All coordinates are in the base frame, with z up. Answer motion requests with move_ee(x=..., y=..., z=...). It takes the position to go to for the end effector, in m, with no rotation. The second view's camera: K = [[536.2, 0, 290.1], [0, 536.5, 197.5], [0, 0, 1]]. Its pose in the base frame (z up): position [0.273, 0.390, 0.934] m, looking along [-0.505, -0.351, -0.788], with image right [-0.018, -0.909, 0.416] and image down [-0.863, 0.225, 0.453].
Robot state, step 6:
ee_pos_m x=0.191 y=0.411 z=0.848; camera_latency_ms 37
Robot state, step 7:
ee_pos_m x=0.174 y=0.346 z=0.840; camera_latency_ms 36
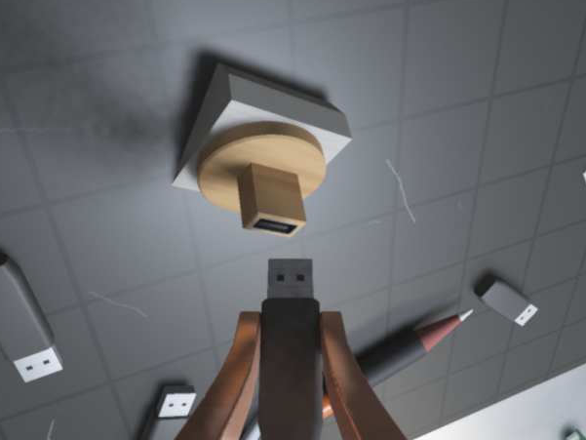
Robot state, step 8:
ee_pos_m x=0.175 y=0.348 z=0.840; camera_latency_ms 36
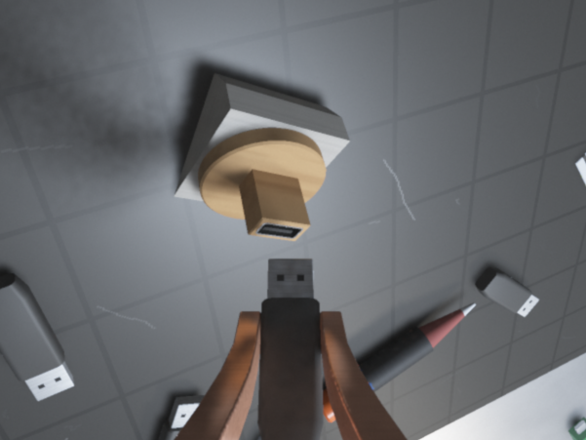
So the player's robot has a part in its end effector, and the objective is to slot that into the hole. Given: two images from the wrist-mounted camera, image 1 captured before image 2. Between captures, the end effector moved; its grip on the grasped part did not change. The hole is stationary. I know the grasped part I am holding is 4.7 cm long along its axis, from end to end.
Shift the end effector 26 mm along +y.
move_ee(x=0.175, y=0.374, z=0.840)
